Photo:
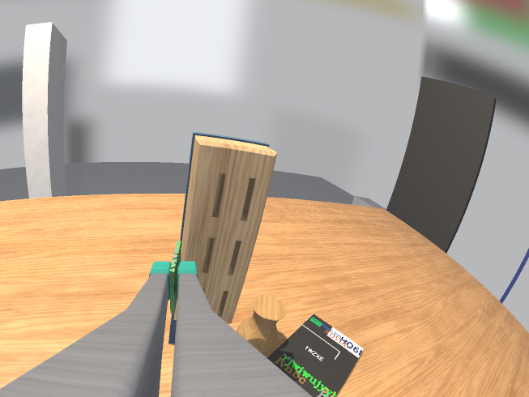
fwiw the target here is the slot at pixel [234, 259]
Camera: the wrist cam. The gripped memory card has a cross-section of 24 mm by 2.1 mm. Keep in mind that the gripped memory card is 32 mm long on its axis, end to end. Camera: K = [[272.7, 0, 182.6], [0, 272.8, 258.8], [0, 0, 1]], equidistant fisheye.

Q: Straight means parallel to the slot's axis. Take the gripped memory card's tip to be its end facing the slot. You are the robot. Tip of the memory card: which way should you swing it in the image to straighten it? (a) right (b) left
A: b
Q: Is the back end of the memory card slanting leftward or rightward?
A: It slants leftward.
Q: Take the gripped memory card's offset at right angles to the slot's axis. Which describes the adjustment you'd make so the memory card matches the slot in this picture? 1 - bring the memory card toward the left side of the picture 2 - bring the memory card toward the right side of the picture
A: 2
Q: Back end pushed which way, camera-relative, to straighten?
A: Away from the camera.
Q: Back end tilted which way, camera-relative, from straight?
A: Toward the camera.
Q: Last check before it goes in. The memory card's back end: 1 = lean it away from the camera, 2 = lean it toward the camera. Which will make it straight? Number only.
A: 1
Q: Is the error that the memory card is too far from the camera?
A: No
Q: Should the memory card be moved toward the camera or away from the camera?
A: away from the camera
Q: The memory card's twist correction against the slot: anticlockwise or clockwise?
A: The twist correction is clockwise.
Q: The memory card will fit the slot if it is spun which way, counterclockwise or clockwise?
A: clockwise
